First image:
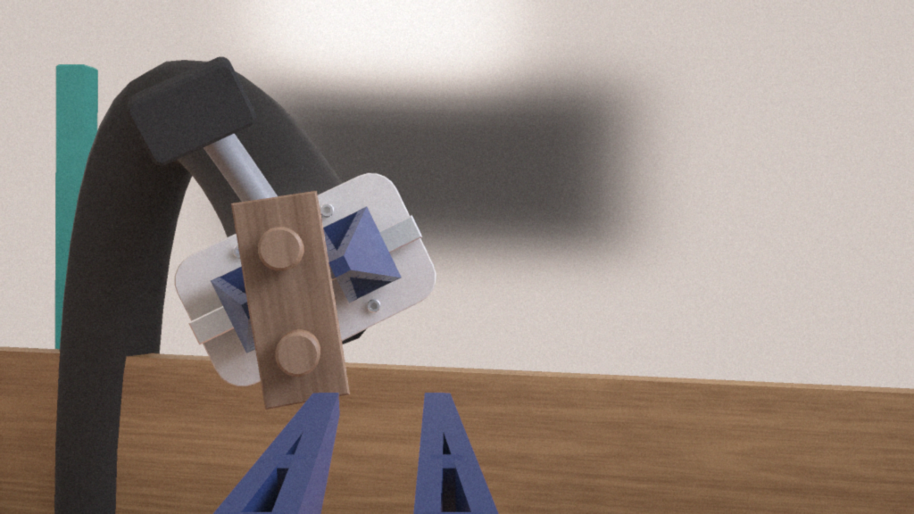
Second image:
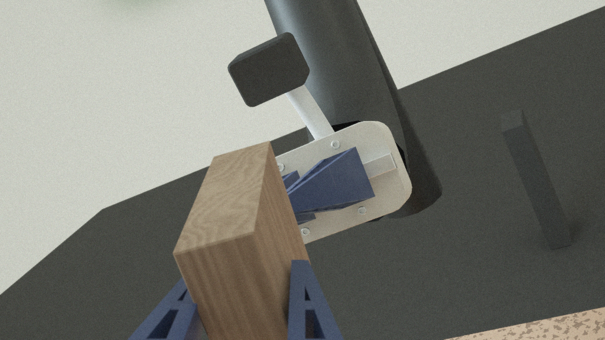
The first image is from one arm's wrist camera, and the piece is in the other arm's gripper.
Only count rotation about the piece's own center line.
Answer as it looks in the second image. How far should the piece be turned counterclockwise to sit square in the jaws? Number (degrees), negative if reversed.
-17
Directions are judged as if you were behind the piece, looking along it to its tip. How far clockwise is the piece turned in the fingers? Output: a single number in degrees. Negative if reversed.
-17
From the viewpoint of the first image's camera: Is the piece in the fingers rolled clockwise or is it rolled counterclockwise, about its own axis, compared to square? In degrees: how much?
clockwise, 17°
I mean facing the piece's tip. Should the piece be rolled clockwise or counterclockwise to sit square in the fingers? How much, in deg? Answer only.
counterclockwise, 17°
